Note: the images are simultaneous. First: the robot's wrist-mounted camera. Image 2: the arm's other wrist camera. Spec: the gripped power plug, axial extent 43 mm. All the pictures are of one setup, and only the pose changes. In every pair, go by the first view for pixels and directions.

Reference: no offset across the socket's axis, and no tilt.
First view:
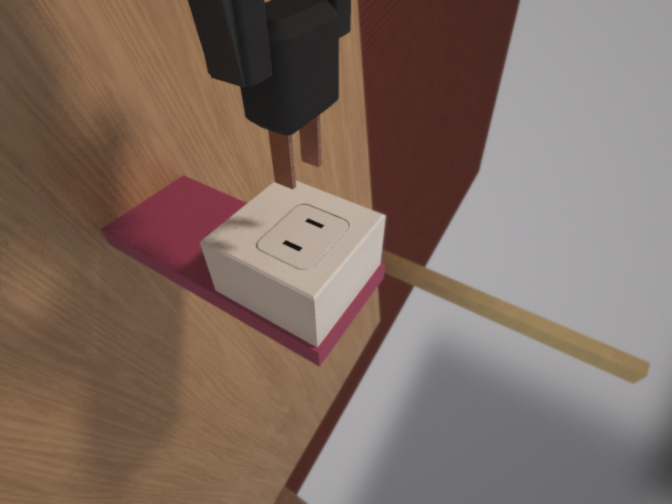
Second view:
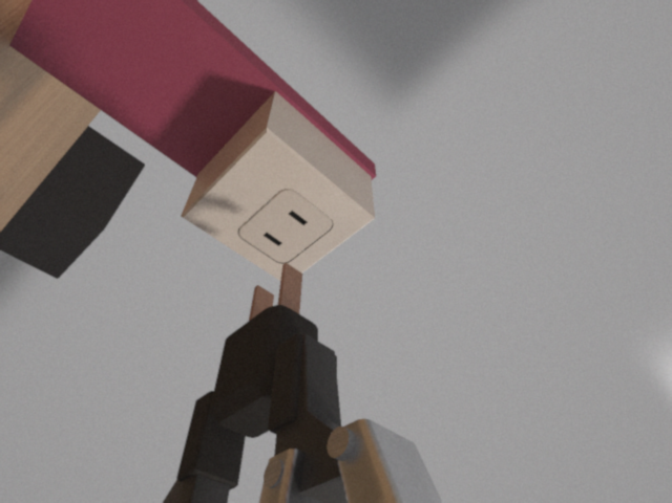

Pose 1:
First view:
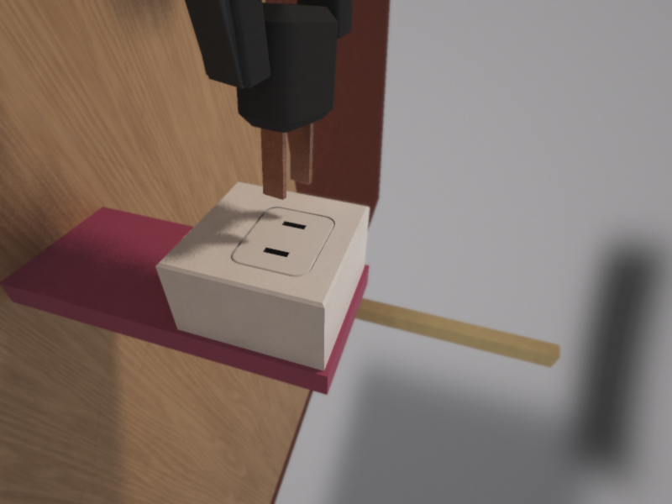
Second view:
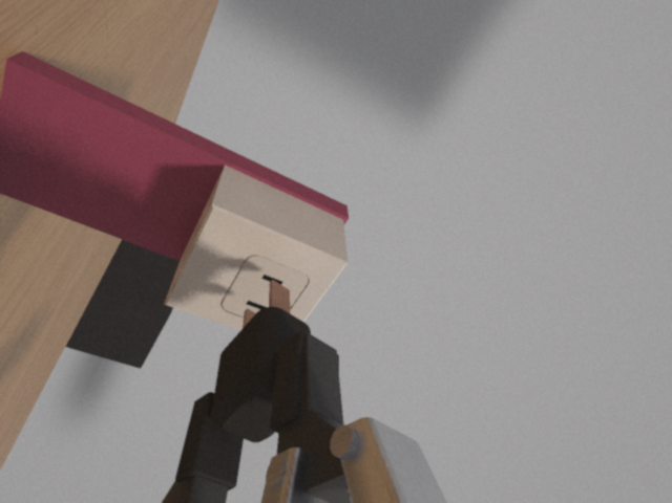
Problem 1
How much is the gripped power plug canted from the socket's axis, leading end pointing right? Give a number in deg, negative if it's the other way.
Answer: -3

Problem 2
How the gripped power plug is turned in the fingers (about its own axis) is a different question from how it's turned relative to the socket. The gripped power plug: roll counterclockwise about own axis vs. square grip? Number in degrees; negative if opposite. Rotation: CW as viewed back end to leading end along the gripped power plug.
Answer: 4

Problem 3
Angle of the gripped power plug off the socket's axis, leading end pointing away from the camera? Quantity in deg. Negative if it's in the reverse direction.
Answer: -8

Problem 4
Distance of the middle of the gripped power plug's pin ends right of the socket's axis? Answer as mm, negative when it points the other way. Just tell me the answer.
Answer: 1.6

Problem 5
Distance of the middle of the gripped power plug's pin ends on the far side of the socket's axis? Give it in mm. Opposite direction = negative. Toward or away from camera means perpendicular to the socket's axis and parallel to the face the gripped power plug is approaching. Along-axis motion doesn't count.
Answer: 7.3

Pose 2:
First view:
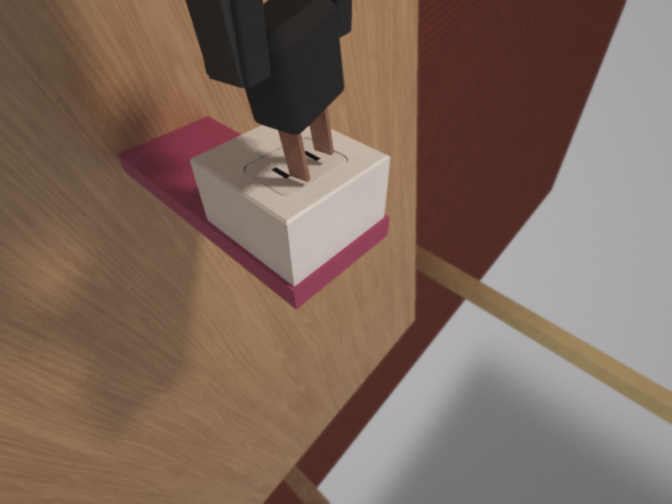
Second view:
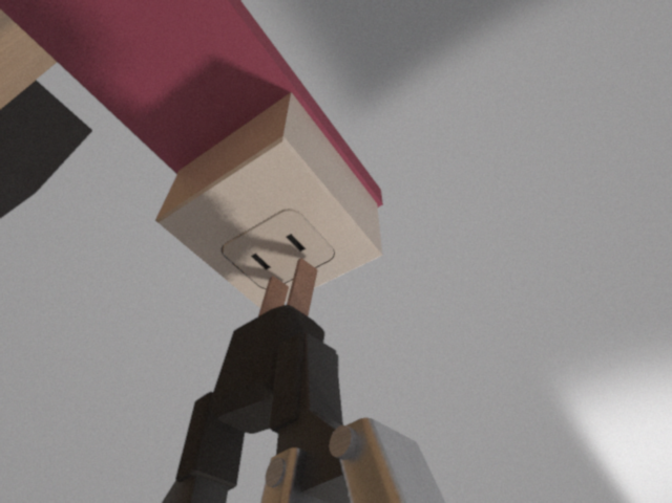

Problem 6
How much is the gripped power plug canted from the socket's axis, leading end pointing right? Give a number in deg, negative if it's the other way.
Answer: 7

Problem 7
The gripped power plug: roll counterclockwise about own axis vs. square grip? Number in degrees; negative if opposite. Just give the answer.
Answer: 0

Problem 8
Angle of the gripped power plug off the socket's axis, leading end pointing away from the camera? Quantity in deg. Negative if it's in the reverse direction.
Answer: 6

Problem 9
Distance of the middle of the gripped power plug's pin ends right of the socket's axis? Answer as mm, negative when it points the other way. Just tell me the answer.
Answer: 4.9

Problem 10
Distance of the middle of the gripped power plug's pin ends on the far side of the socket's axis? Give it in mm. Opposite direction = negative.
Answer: -4.9
